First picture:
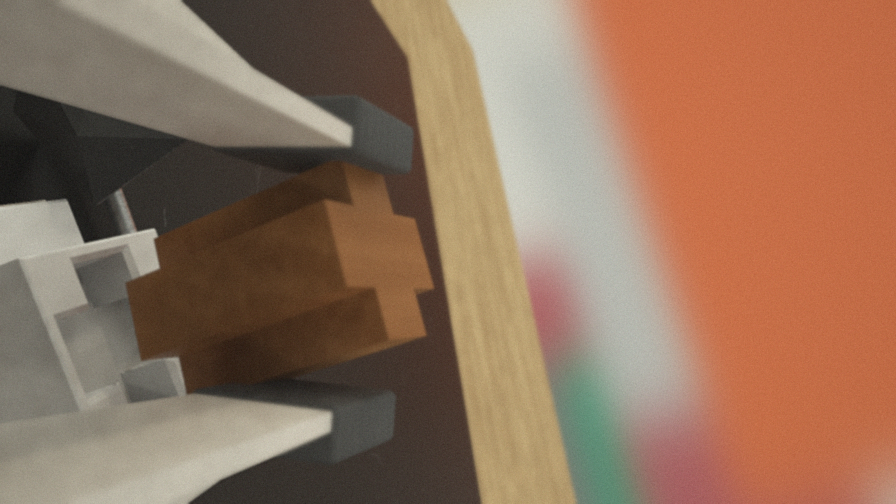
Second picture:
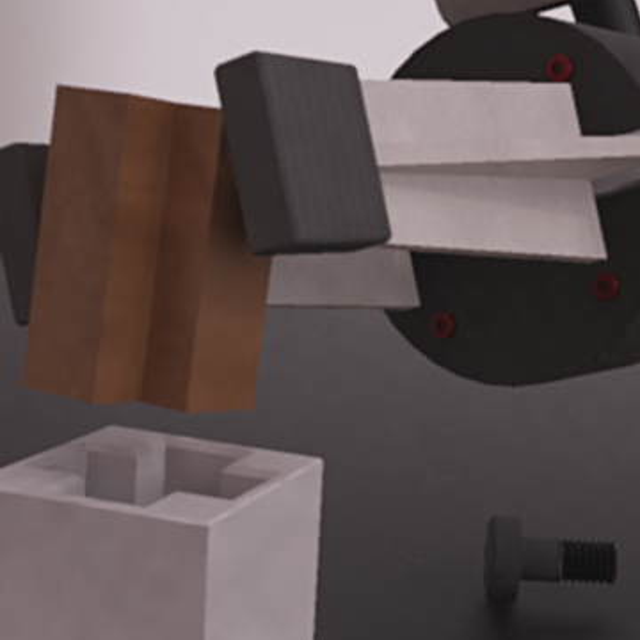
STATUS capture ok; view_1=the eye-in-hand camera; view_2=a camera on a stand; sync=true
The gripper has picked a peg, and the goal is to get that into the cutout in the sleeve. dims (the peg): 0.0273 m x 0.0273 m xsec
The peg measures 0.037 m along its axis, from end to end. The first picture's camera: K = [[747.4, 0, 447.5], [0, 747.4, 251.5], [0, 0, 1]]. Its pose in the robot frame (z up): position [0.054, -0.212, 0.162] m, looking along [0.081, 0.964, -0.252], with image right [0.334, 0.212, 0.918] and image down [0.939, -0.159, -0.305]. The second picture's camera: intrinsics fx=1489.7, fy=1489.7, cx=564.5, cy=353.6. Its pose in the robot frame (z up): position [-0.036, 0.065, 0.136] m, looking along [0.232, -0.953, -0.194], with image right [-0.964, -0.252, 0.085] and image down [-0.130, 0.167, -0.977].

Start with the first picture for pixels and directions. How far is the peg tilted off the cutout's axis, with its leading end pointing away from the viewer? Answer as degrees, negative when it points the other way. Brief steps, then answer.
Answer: If it were straight, the peg would be seen about 56° from end-on
It's seen about 50° from end-on
Its rear end leans 56 - 50 = 6° toward the viewer, so its leading end points away from the viewer
=> +6
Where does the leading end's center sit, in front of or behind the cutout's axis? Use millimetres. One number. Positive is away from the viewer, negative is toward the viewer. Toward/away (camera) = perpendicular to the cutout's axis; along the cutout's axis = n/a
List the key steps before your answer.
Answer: The first picture: leading end at (197, 318), cutout at (133, 333)
The second picture: leading end at (139, 391), cutout at (154, 469)
Let g be the gap along the axis, d the offset away from the first picture's camera, and s the offset downward in the first picture
s ≈ 1.1 mm
In the first picture it looks 9.9 mm out along the axis: 0.79 g + 0.62 d = 9.9
In the second picture it looks 10.0 mm out along the axis: 0.96 g - 0.24 d + 0.15 s = 10.0
Solving: g = 10.8 mm, d = 2.2 mm
=> +2.2
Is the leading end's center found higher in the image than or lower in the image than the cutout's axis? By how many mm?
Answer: 1.1 mm lower
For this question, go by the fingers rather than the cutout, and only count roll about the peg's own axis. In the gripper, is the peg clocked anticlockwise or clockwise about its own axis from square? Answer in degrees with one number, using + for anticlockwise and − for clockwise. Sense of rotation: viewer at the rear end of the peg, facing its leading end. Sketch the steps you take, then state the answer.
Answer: Across its leading end, its midline runs from (180, 241) to (215, 399)
Square in the fingers, that would run from (181, 241) to (214, 399)
So it's rolled about 1° anticlockwise
=> +1
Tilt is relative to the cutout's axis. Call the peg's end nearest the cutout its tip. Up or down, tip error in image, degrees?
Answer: Down 2°
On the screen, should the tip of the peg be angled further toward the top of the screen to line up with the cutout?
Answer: Yes
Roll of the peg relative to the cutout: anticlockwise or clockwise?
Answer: Clockwise
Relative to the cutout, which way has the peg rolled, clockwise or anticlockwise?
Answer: Clockwise
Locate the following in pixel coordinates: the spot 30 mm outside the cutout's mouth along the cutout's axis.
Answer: (289, 280)
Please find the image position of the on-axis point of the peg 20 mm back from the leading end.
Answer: (294, 282)
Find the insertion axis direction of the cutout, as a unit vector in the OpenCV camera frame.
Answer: [-0.92, 0.30, 0.25]
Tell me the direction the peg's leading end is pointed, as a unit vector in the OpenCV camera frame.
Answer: [-0.88, 0.32, 0.36]
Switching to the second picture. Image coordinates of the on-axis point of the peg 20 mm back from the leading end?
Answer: (158, 236)
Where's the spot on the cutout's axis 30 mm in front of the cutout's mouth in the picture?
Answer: (162, 241)
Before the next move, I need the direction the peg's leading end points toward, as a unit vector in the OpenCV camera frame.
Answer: [-0.15, 0.99, 0.09]
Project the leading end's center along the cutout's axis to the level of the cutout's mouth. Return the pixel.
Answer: (137, 471)
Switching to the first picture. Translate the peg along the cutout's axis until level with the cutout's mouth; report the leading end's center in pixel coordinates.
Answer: (144, 336)
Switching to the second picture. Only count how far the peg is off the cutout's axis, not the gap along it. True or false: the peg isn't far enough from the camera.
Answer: True
